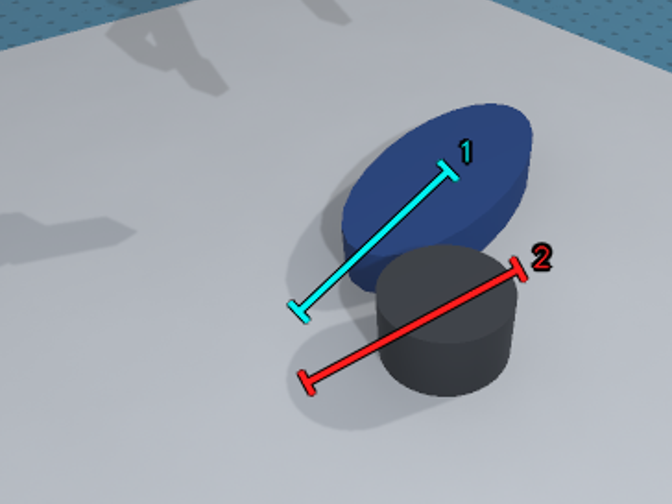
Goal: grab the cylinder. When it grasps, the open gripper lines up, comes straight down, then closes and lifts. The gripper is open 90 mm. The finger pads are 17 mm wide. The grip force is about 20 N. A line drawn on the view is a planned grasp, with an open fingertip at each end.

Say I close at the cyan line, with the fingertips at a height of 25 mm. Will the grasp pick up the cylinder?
No.
